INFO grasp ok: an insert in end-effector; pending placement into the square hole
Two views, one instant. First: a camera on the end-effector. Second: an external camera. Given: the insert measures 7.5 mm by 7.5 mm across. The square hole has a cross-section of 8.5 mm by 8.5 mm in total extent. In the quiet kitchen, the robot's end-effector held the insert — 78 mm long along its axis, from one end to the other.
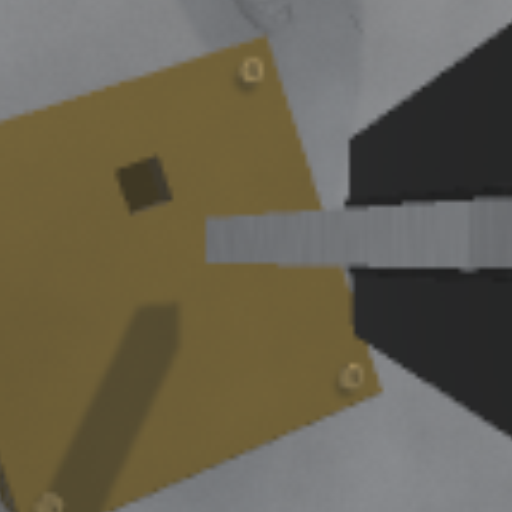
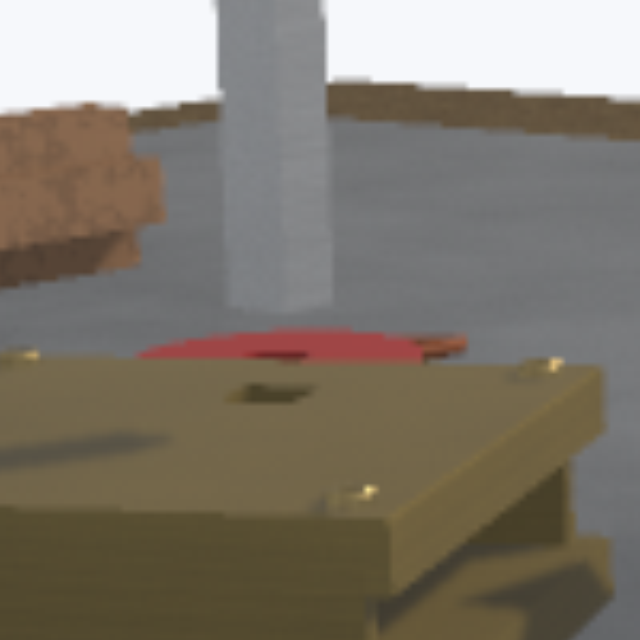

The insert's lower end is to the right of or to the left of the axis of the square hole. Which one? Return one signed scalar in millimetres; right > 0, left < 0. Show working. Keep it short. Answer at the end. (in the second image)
Leading end at (280, 304), square hole at (269, 394)
Gap along the axis ≈ 11.9 mm
Pushed straight in, it lands at (289, 421)
Its miss has a component of 17.3 px right
Scale that way ≈ 9.72 px/mm
Offset = 17.3 / 9.72 = 1.8 mm
=> +1.8

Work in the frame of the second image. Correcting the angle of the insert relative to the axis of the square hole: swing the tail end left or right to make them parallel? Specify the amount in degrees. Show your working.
Leading end at (280, 304)
20 mm back along its center line: (273, 104)
If it were straight, that would be at (266, 104)
The difference has a component of 7.2 px right
At about 10.2 px/mm, that's 7.2 / 10.2 = 0.7 mm
Its tail end leans asin(0.7 / 20) = 2° that way, so its leading end points left
=> Left, 2 degrees

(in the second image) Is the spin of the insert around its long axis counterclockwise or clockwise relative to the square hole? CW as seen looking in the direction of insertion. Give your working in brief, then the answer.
Across its leading end, its midline runs from (252, 300) to (309, 308)
Matched to the square hole, that would run from (245, 302) to (315, 306)
So it's rolled about 18° clockwise
=> Clockwise

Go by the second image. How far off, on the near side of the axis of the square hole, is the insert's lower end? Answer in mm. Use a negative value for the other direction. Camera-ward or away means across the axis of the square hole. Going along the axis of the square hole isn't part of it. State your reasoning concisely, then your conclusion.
The second image: leading end at (280, 304), square hole at (269, 394)
The first image: leading end at (225, 240), square hole at (144, 185)
Let g be the gap along the axis, d the offset away from the second image's camera, and s the offset to the right in the second image
s ≈ 1.8 mm
In the second image it looks 8.9 mm out along the axis: 0.98 g + 0.19 d = 8.9
In the first image it looks 11.5 mm across the axis (down is positive): -0.85 d - 0.52 s = 11.5
Solving: g = 11.9 mm, d = -14.6 mm
=> +14.6

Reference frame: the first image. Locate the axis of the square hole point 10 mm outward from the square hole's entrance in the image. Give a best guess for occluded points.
(160, 182)

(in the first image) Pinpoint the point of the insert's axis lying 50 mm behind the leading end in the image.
(371, 236)

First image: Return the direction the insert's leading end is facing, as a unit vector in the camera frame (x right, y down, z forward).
[-0.34, 0.02, 0.94]

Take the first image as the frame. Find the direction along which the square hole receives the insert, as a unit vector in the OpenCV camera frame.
[-0.30, 0.01, 0.95]

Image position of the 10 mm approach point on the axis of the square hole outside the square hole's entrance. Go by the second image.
(263, 300)

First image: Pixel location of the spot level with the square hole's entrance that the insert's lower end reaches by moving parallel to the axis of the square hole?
(202, 240)

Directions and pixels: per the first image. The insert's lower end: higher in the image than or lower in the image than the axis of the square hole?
Lower

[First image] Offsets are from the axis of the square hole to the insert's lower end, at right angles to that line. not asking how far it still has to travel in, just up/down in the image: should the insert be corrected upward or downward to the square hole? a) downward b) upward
b

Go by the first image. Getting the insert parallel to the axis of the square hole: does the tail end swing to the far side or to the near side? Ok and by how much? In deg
Near side, 2 degrees

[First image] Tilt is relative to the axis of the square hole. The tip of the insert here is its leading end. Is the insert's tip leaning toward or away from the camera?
It's leaning toward the camera.
